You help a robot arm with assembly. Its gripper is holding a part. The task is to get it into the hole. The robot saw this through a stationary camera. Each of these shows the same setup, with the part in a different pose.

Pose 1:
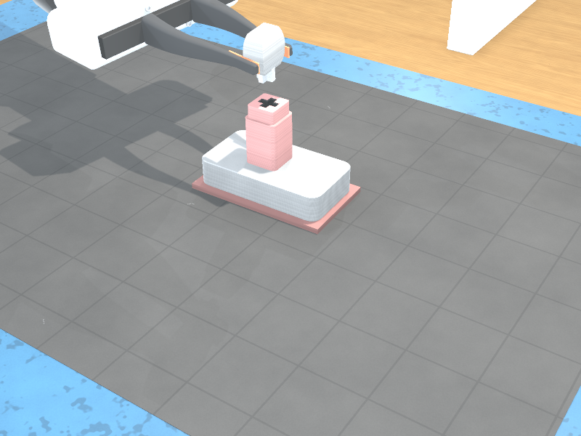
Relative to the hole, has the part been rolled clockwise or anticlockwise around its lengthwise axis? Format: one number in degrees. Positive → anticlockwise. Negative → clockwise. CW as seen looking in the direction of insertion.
-1

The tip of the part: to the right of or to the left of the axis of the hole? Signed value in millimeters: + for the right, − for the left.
-1.2

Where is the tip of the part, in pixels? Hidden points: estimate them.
x=266, y=78

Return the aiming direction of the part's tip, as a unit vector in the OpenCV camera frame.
[0.04, 0.78, 0.63]

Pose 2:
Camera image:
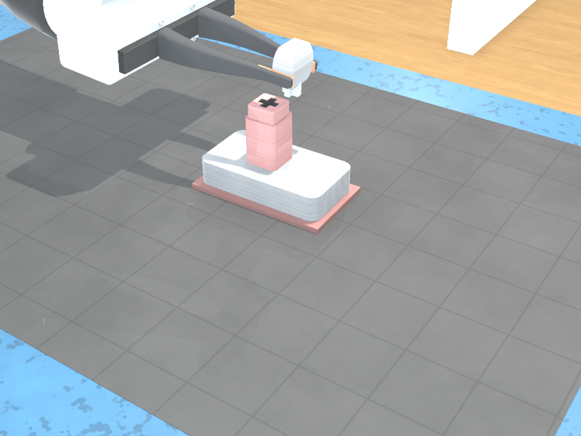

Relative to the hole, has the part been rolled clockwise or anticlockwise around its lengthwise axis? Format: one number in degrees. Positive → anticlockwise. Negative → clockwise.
-1

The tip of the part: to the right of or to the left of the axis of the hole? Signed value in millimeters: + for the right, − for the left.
15.4

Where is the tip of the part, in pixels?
x=291, y=93

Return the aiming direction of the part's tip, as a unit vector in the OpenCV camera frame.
[-0.05, 0.80, 0.60]

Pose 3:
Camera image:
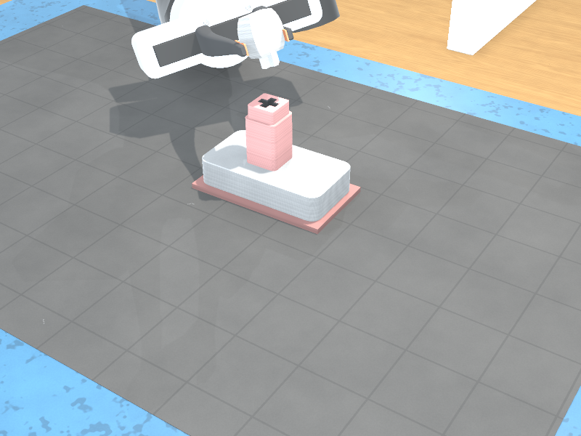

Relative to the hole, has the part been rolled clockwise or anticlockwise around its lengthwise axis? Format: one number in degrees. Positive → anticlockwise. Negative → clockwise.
-15

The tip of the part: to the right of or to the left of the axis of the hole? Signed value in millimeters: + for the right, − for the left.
2.2

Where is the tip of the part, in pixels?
x=271, y=65

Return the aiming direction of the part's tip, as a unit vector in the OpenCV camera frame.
[0.28, 0.89, 0.36]

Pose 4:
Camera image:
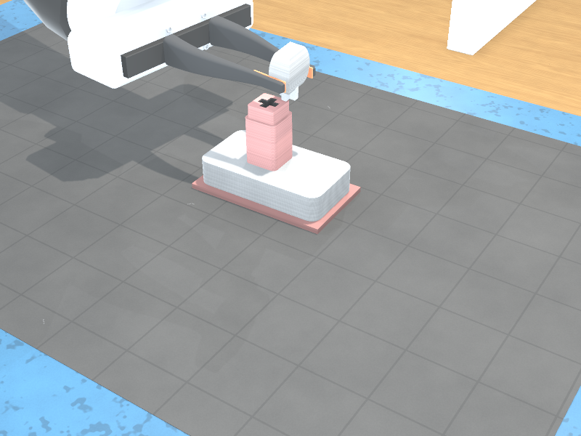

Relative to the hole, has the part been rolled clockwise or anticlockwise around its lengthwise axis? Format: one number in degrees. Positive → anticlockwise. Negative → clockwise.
0

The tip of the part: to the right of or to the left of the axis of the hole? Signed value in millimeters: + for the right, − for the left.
13.6

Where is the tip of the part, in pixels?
x=288, y=96

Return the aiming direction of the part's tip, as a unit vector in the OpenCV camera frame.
[-0.02, 0.76, 0.65]

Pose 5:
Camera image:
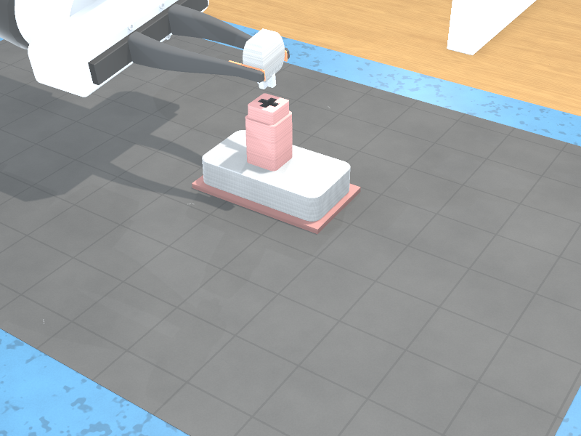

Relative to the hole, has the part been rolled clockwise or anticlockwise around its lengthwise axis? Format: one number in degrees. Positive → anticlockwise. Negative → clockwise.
0

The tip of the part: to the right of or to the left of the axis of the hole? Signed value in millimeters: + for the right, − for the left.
-0.9

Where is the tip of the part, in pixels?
x=266, y=84

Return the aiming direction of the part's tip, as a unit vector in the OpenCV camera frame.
[0.06, 0.75, 0.66]
